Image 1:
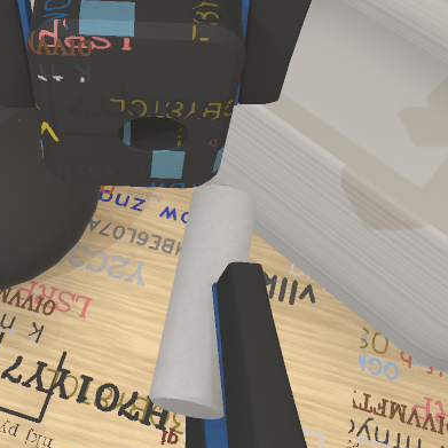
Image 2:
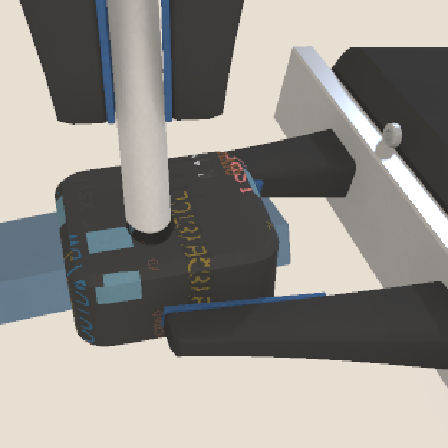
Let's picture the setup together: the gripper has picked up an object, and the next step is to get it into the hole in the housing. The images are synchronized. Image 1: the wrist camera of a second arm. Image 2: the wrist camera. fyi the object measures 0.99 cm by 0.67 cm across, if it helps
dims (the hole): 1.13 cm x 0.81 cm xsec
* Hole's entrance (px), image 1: [153, 135]
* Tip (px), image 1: [224, 196]
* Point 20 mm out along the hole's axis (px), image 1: [152, 241]
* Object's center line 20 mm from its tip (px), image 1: [204, 311]
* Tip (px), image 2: [148, 218]
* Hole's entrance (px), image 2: [149, 222]
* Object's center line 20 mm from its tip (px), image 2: [138, 90]
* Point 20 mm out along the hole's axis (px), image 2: [143, 123]
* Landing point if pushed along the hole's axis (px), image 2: [151, 268]
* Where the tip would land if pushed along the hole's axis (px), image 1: [221, 144]
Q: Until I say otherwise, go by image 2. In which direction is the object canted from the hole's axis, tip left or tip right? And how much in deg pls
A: 0°
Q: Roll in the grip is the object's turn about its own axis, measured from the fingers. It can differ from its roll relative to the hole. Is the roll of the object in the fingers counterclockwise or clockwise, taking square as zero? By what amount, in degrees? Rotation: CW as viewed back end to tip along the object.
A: 10° counterclockwise
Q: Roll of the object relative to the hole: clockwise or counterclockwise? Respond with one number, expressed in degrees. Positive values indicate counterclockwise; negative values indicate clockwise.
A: +1
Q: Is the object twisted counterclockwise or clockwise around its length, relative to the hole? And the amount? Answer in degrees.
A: 1° counterclockwise
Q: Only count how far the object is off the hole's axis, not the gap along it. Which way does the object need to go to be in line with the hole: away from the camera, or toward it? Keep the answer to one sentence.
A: It needs to go away from the camera.
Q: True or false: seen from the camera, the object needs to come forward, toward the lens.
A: False
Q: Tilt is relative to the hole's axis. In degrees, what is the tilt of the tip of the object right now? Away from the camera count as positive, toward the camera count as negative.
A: -11°
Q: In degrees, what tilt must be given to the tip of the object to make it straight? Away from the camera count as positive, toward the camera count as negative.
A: +11°
